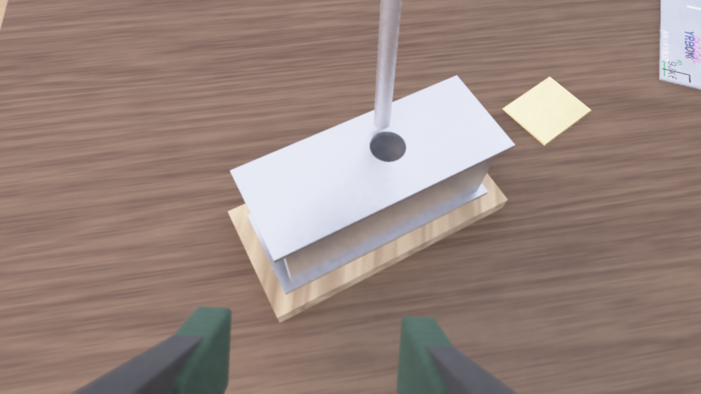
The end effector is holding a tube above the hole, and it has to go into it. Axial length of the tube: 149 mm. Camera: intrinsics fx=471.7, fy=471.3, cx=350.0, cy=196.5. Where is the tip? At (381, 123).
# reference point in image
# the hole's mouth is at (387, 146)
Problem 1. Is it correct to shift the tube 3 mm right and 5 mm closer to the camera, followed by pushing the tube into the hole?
Not yet. Swing the tube's back end 2° right and 8° closer to the camera, pivoting on its tip. Then make that move, and slide it straight in.
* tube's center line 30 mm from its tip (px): (388, 38)
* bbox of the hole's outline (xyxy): [369, 131, 406, 161]
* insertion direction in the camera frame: [-0.02, 0.47, 0.88]
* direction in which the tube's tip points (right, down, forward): [0.00, 0.59, 0.80]
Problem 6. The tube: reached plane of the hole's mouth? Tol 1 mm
no
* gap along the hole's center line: 4 mm
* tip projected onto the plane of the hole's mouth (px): (380, 130)
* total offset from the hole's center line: 6 mm
